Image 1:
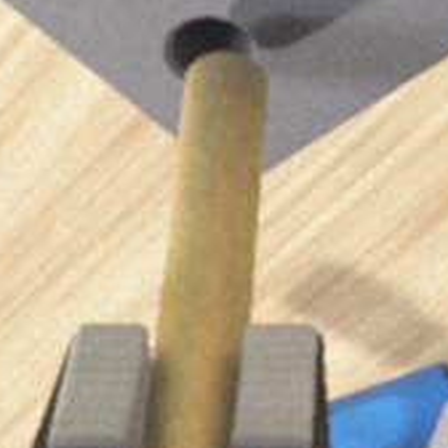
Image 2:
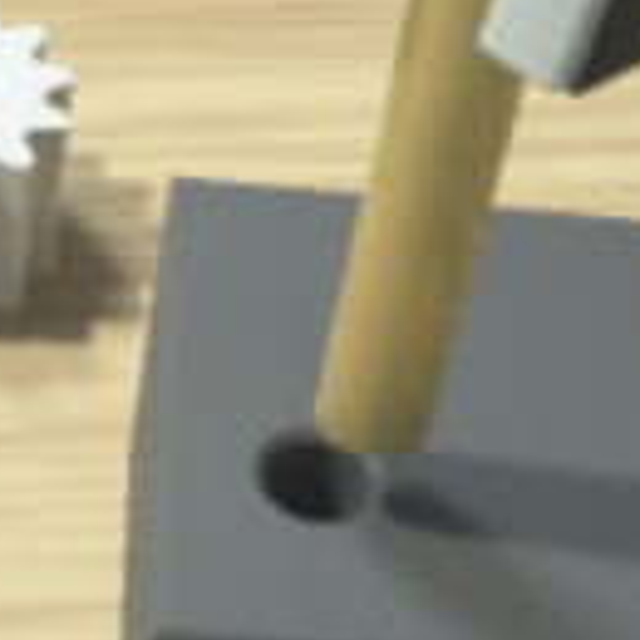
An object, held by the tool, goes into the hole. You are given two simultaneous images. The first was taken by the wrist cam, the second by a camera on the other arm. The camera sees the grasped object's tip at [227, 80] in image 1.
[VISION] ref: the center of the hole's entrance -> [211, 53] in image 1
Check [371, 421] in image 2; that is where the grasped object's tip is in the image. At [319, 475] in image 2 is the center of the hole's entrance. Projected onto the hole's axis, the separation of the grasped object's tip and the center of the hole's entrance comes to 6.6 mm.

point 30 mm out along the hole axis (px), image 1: [190, 248]
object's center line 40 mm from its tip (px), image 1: [200, 363]
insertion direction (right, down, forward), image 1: [0.00, -0.75, 0.67]
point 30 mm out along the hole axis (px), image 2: [389, 182]
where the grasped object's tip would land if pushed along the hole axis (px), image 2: [356, 480]
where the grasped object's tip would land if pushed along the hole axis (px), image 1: [231, 40]
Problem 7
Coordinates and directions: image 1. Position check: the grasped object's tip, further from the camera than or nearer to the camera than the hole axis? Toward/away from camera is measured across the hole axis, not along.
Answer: nearer
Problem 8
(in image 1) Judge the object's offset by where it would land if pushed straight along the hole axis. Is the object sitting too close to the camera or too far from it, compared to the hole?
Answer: Too close
